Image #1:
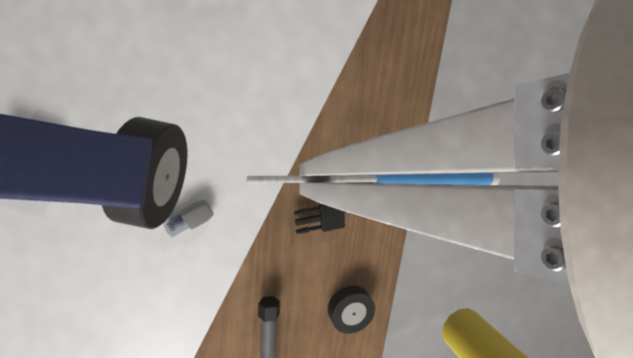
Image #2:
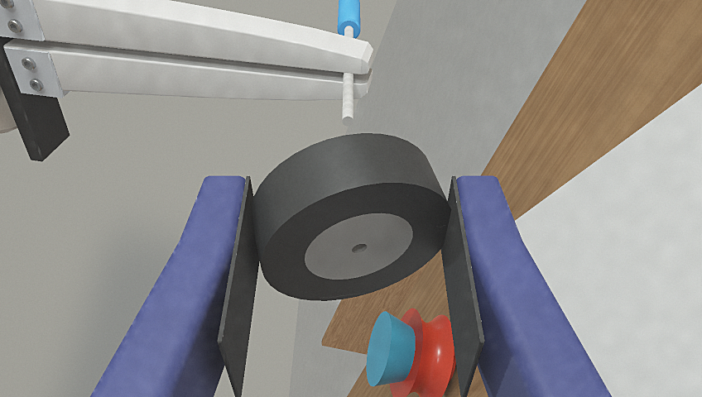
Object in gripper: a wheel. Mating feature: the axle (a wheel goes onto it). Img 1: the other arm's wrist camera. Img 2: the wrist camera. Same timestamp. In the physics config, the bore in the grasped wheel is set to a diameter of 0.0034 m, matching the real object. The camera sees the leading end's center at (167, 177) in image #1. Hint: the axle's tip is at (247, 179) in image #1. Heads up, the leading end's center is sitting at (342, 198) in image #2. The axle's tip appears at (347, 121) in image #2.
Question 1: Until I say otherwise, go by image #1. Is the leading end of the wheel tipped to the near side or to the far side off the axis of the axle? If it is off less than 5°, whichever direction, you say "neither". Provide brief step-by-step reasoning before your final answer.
If it were straight, the wheel would be seen about 95° from end-on
It's seen about 111° from end-on
Its back end leans 111 - 95 = 16° to the far side, so its leading end points to the near side
=> Near side

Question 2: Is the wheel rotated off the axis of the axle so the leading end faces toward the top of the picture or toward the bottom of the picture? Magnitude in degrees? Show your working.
Leading end at (167, 177)
10 mm back along its center line: (143, 171)
If it were straight, that would be at (140, 177)
The difference has a component of 5.3 px toward the top of the picture
At about 2.51 px/mm, that's 5.3 / 2.51 = 2.1 mm
Its back end leans asin(2.1 / 10) = 12° that way, so its leading end points toward the bottom of the picture
=> Down, 12°

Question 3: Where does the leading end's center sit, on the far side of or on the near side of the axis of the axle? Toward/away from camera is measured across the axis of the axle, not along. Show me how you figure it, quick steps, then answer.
Image #1: leading end at (167, 177), axle at (247, 179)
Image #2: leading end at (342, 198), axle at (347, 121)
Let g be the gap along the axis, d the offset away from image #1's camera, and s the offset downward in image #1
s ≈ -1.2 mm
In image #1 it looks 31.5 mm out along the axis: 0.99 g + 0.11 d = 31.5
In image #2 it looks -1.0 mm across the axis (right is positive): 1.0 d + 0.01 s = -1.0
Solving: g = 31.9 mm, d = -1.0 mm
=> Near side

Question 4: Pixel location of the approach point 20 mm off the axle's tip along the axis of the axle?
(198, 179)

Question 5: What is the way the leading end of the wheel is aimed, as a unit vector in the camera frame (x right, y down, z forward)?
[0.98, 0.20, 0.02]

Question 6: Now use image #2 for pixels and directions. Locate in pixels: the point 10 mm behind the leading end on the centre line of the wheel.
(354, 232)

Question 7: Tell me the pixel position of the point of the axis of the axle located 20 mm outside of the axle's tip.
(347, 164)

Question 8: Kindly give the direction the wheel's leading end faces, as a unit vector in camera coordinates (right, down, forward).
[-0.26, -0.76, 0.59]

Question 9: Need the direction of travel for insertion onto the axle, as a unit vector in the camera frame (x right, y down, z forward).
[0.00, -0.63, 0.78]

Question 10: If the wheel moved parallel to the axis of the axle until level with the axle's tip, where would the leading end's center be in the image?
(344, 125)

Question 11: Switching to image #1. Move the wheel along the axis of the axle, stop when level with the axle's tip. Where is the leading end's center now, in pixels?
(247, 176)

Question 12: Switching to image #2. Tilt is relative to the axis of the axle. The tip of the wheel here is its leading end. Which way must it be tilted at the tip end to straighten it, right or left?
right

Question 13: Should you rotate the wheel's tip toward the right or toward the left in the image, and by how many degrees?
Toward the right, 15°
